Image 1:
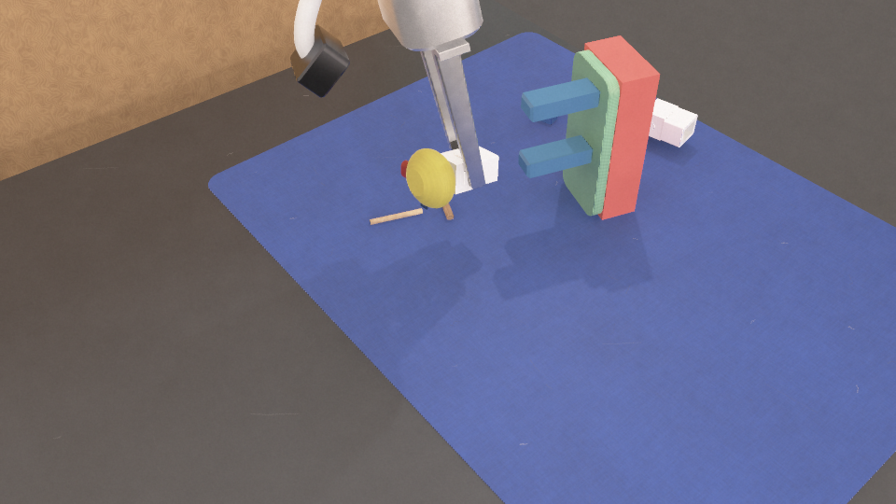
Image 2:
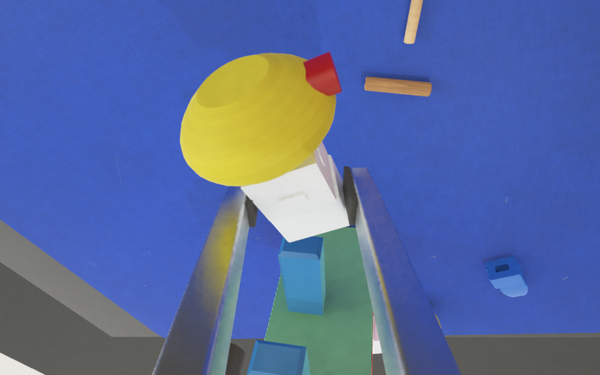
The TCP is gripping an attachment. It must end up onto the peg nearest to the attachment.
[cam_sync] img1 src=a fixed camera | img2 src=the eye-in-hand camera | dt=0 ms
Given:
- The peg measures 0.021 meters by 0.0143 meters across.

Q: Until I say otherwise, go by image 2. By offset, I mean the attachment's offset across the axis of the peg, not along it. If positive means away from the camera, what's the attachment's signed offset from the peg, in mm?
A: -5.1 mm
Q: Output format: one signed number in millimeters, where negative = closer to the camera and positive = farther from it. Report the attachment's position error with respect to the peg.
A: -5.1
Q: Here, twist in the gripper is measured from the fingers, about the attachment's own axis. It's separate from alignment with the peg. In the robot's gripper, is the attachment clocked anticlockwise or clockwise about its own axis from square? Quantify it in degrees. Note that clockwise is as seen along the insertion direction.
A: 4.4 deg anticlockwise
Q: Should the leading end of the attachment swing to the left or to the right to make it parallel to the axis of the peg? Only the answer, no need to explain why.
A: Left
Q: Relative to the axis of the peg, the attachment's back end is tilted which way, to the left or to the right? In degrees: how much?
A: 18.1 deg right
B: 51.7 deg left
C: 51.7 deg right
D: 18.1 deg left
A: D
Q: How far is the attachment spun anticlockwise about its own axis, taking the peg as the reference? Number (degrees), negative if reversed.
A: 12.9
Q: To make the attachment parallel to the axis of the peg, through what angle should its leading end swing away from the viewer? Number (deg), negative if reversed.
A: -8.6
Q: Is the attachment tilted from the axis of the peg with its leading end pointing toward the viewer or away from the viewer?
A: Away
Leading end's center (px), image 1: (486, 162)
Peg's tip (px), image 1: (522, 164)
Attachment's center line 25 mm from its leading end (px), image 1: (462, 169)
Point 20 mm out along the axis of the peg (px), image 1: (500, 170)
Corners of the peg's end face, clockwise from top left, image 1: (518, 153), (527, 165), (526, 175), (518, 163)
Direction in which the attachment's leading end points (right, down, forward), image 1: [0.80, -0.27, 0.53]
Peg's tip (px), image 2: (300, 244)
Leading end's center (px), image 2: (316, 212)
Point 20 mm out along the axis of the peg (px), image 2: (297, 217)
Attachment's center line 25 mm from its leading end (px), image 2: (294, 178)
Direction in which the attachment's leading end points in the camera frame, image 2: [0.36, 0.56, 0.74]
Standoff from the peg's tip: 27.8 mm
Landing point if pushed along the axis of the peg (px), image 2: (318, 251)
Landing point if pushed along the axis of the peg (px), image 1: (518, 155)
